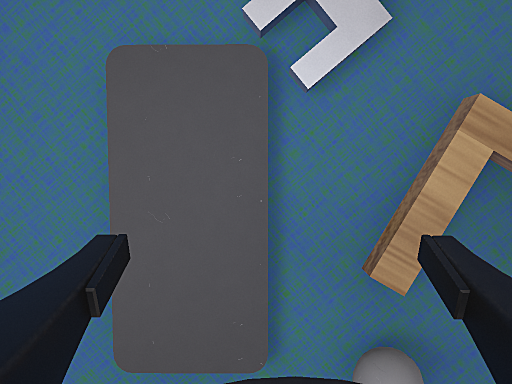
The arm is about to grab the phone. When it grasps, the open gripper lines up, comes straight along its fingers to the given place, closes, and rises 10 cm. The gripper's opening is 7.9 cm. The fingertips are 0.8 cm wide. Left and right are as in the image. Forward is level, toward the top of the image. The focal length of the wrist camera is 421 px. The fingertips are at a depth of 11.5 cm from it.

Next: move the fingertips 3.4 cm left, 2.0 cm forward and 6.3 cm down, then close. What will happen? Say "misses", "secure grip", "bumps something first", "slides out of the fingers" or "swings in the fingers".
misses

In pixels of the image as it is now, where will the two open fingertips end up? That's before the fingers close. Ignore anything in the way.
(93, 170) and (281, 170)
